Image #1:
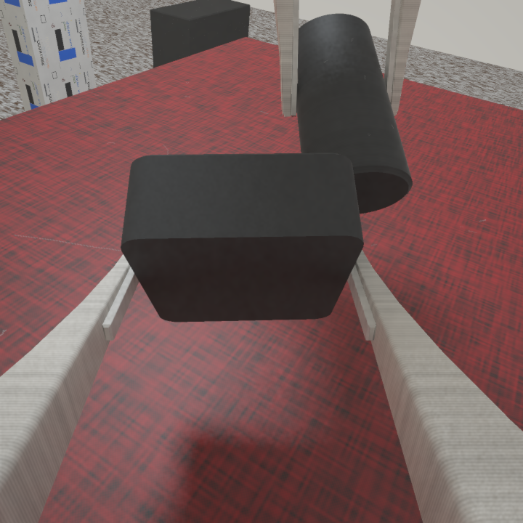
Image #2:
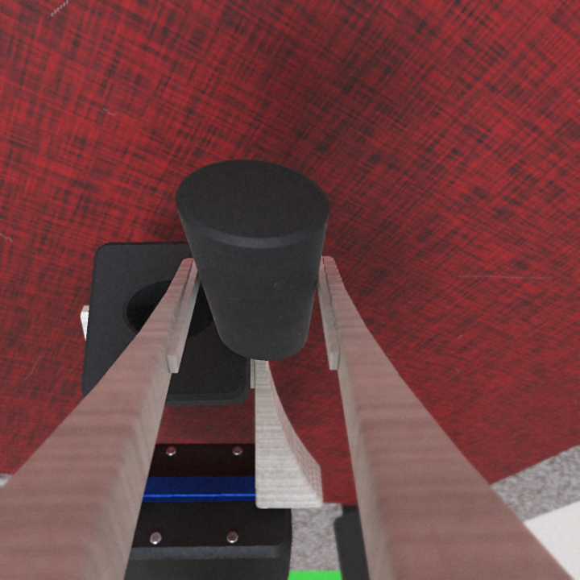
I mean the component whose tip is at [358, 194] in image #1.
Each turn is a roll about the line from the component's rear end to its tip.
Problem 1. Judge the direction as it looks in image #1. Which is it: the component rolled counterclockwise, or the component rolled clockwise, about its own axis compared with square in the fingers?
counterclockwise

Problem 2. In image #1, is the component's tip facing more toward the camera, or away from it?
toward

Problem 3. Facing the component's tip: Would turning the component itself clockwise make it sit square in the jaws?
yes

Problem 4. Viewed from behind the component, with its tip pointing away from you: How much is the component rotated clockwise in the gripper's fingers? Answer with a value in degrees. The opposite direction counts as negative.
9
